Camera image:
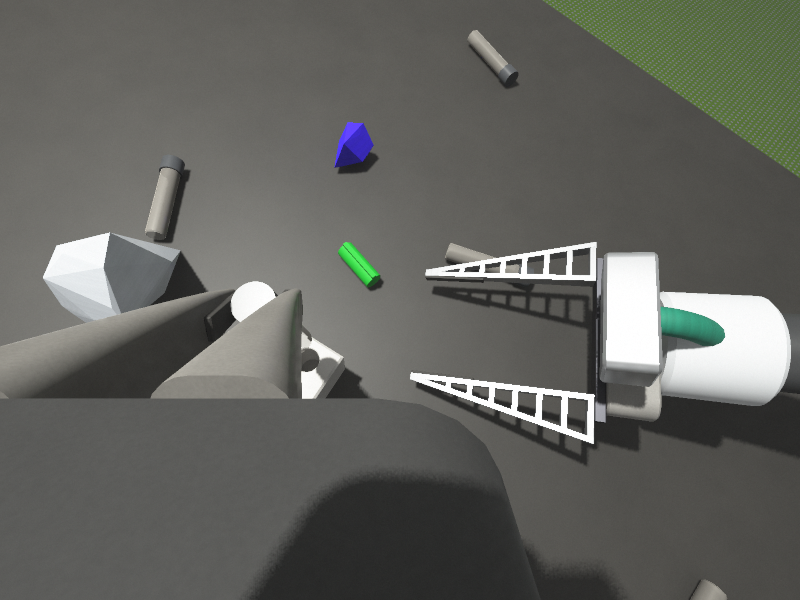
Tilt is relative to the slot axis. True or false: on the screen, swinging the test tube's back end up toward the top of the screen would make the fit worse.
False
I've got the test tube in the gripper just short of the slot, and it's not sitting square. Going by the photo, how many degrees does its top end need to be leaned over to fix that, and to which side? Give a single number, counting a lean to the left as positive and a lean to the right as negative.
-6°
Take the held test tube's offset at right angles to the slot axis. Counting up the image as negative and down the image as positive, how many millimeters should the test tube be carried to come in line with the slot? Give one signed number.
+2.1 mm
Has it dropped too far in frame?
No
